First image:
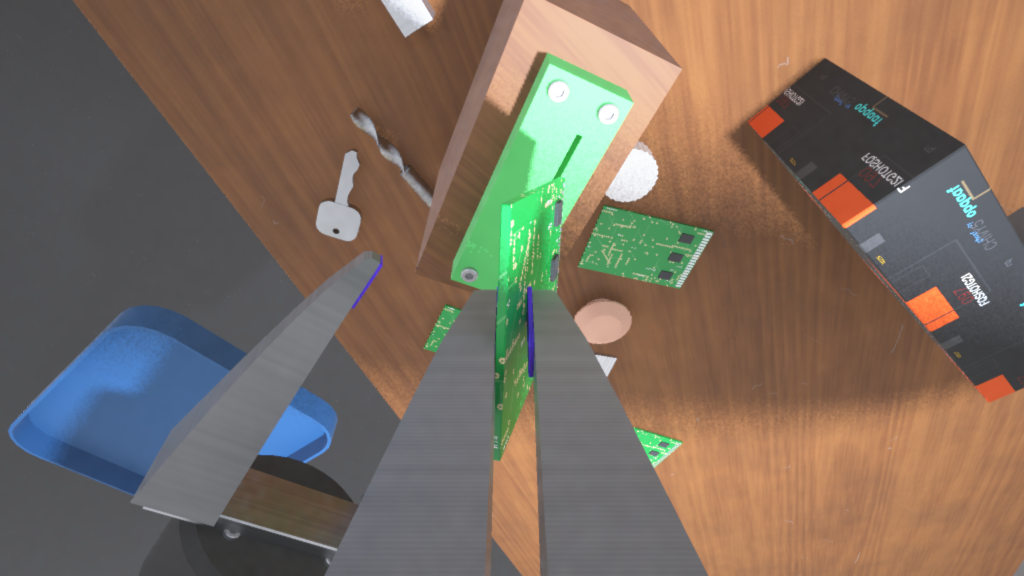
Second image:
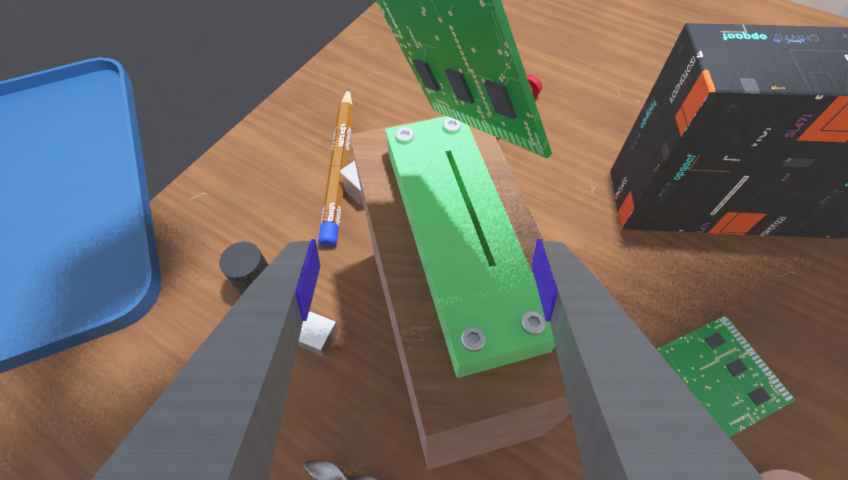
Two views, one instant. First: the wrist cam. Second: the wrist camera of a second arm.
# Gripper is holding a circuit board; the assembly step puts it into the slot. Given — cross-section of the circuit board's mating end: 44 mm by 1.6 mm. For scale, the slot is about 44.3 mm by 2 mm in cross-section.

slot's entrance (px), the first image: (547, 194)
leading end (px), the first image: (556, 256)
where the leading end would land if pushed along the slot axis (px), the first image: (550, 198)
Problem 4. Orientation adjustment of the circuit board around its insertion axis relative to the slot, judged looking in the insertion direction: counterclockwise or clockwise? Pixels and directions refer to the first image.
clockwise
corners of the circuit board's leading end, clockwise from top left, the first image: (559, 178), (565, 178), (554, 328), (549, 327)
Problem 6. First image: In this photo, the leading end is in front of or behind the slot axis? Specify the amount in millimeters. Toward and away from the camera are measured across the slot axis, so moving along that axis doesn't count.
1.8 mm behind
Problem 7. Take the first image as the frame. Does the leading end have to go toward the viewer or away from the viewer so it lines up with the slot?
toward
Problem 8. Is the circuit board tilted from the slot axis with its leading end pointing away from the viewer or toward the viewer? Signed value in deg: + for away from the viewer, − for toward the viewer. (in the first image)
25
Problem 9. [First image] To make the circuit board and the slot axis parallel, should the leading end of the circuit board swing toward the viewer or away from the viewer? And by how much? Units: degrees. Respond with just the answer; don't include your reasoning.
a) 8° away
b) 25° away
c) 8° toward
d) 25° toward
d
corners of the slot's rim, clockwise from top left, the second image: (444, 151), (450, 150), (496, 265), (489, 266)
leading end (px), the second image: (484, 129)
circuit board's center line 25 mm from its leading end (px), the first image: (542, 277)
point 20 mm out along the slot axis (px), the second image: (473, 160)
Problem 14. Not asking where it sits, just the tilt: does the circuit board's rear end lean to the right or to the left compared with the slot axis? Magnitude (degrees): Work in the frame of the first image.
9° left
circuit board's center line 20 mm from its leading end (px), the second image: (453, 59)
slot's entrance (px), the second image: (468, 203)
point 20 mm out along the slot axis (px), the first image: (551, 227)
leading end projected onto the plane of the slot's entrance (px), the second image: (474, 206)
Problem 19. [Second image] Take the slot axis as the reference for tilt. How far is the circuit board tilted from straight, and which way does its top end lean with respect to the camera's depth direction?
7 degrees, top end away from the camera
